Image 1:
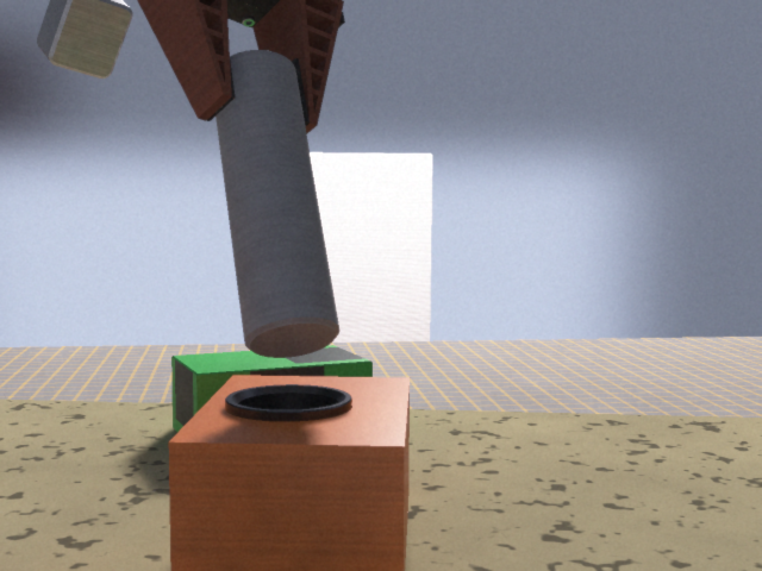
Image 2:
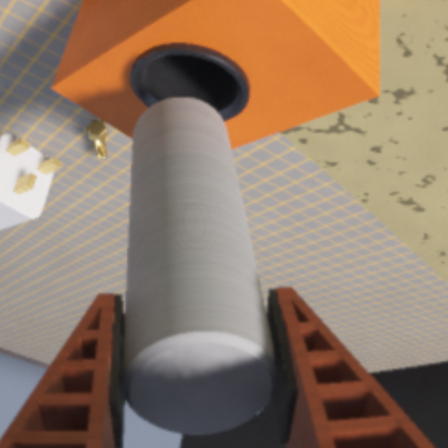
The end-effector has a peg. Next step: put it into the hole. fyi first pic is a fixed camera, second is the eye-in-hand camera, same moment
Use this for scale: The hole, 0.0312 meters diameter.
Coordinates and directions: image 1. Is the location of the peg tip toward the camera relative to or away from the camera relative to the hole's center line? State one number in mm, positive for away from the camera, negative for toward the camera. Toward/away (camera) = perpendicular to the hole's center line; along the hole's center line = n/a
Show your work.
Image 1: tip at (293, 341), hole at (288, 397)
Image 2: tip at (180, 138), hole at (188, 90)
Let g be the gap along the axis, d the offset away from image 1's camera, and s the offset to the right in image 1
s ≈ 1.4 mm
In image 1 it looks 17.0 mm out along the axis: 0.98 g + 0.21 d = 17.0
In image 2 it looks 15.2 mm out along the axis: 0.81 g - 0.52 d + 0.29 s = 15.2
Solving: g = 17.6 mm, d = -1.1 mm
Answer: -1.1
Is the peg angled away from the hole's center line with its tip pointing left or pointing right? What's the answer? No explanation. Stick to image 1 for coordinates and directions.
right
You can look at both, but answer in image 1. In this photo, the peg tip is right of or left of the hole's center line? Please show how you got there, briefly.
Tip at (293, 341), hole at (288, 397)
Gap along the axis ≈ 17.7 mm
Pushed straight in, it lands at (293, 397)
Its miss has a component of 4.4 px right
Scale that way ≈ 3.25 px/mm
Offset = 4.4 / 3.25 = 1.4 mm
Answer: right
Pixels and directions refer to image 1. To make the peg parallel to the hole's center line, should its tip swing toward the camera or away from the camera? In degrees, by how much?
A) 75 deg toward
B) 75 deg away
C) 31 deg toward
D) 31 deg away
D
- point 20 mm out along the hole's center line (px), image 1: (288, 333)
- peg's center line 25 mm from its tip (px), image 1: (282, 268)
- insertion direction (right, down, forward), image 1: [-0.01, 0.99, 0.11]
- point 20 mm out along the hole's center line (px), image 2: (177, 141)
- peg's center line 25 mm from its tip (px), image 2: (183, 180)
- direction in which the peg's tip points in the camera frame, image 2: [0.00, -0.56, 0.83]
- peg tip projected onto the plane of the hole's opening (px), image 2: (189, 93)
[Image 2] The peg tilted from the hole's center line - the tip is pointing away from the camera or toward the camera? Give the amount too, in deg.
31 deg away
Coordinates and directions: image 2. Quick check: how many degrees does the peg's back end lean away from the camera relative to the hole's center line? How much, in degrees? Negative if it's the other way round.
-31
